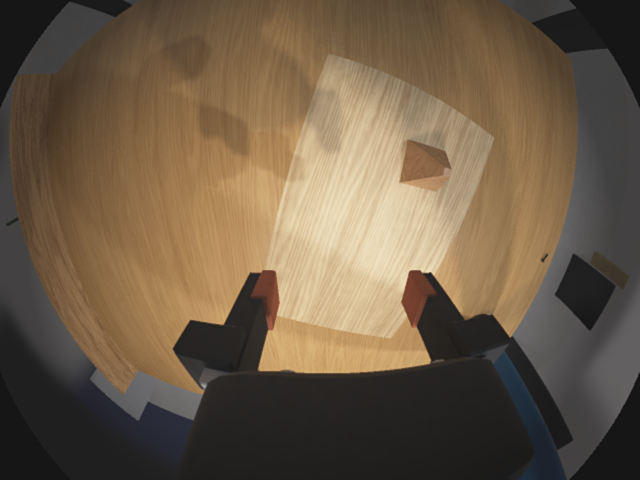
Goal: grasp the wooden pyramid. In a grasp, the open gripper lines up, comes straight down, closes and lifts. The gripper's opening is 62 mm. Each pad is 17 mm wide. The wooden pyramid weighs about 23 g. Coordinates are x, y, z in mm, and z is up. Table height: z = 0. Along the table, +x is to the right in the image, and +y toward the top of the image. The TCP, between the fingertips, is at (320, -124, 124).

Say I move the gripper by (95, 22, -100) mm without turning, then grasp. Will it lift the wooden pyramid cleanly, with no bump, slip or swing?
No

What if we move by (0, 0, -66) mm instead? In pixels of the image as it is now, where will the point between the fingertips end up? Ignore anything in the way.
(335, 234)

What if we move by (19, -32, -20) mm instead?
(367, 308)

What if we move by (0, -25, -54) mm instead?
(335, 271)

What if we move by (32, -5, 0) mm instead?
(405, 294)

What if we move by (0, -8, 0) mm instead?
(342, 302)

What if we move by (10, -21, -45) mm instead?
(350, 274)

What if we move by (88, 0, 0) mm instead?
(488, 279)

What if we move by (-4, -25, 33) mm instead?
(335, 376)
